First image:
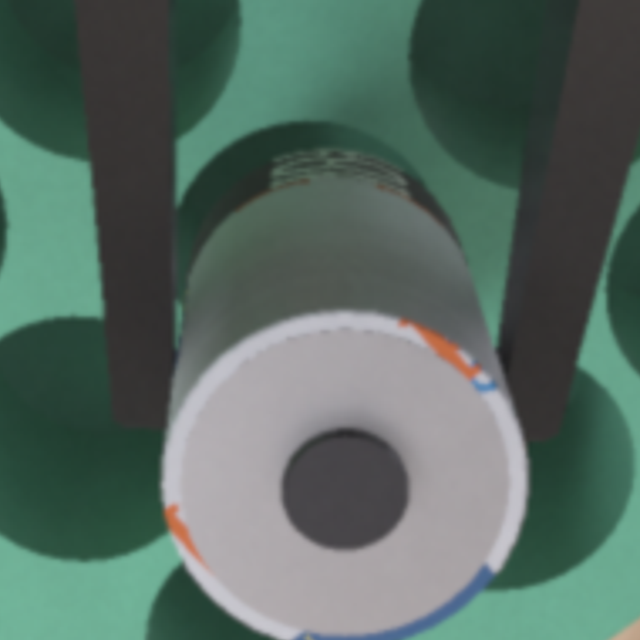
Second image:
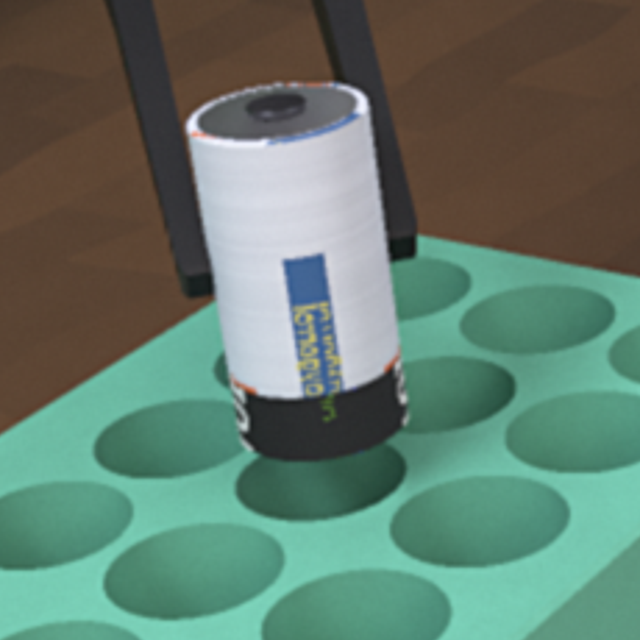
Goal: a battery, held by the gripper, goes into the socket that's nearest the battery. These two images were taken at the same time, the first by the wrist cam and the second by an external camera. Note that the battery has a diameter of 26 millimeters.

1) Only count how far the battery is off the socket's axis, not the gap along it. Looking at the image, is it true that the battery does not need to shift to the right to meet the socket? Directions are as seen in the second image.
Yes
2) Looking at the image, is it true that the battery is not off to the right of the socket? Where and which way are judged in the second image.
No
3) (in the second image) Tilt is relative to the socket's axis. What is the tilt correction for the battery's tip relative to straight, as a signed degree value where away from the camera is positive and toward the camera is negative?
+2°
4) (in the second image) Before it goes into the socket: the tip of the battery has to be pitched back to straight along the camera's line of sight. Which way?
Away from the lens
